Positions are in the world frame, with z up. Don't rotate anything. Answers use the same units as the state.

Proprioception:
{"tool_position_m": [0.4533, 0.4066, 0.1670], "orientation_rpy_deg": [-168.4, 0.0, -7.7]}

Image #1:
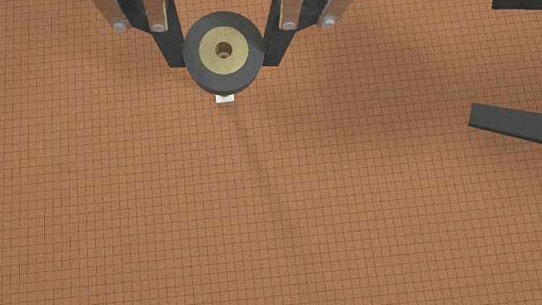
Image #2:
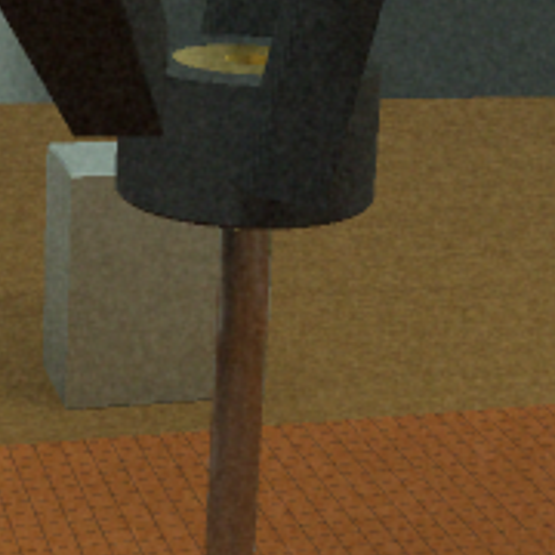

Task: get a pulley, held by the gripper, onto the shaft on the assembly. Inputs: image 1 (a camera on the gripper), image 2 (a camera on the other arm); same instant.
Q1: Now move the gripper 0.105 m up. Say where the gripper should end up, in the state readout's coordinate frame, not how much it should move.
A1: [0.4533, 0.4066, 0.2720]
